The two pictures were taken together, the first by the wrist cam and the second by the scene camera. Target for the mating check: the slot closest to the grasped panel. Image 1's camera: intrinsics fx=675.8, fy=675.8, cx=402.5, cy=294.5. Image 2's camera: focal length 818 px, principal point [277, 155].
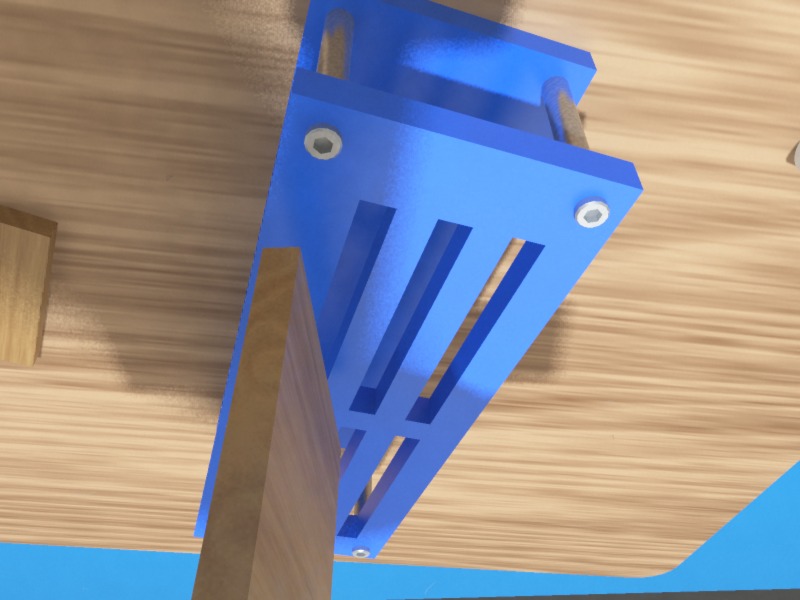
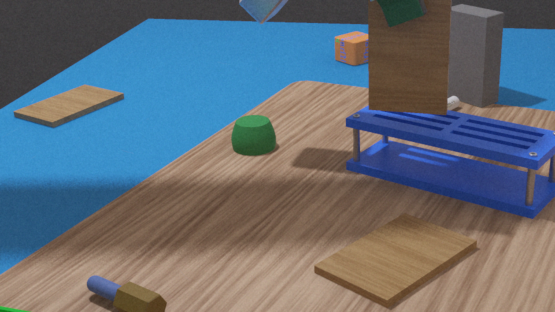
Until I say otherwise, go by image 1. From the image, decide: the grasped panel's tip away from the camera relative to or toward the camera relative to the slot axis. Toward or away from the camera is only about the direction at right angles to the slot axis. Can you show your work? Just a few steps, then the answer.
Image 1: tip at [308, 364], slot at [335, 319]
Image 2: tip at [407, 111], slot at [407, 122]
Let g be the gap along the axis, d the offset away from image 1's camera, and s the offset to the right in image 1
s ≈ -3.6 mm
In image 1 it looks 7.9 mm out along the axis: 0.76 g + 0.65 d + 0.01 s = 7.9
In image 2 it looks -0.2 mm across the axis (right is positive): 0.94 d + 0.34 s = -0.2
Solving: g = 9.5 mm, d = 1.1 mm
Answer: away

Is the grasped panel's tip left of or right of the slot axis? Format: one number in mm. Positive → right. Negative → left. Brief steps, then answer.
Tip at [308, 364], slot at [335, 319]
Gap along the axis ≈ 9.5 mm
Pushed straight in, it lands at [313, 321]
Its miss has a component of 20.9 px left
Scale that way ≈ 5.75 px/mm
Offset = 20.9 / 5.75 = 3.6 mm
Answer: -3.6

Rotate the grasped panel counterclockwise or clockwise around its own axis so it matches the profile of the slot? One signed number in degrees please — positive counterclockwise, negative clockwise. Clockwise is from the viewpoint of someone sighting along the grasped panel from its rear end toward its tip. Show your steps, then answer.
Across its tip, its midline runs from [293, 365] to [324, 364]
Matched to the slot, that would run from [293, 361] to [324, 367]
So it's rolled about 20° counterclockwise
Answer: -20
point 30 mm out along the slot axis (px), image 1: [321, 476]
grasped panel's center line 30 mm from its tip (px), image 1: [288, 542]
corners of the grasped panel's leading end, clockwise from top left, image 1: [262, 246], [300, 245], [341, 447], [314, 448]
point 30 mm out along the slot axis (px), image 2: [408, 81]
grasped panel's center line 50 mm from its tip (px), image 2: [408, 41]
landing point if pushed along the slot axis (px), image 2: [407, 124]

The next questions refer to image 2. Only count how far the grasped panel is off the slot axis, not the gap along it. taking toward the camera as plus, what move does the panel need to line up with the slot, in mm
-3.8 mm

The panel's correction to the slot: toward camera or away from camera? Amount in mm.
Away from camera, 3.8 mm.
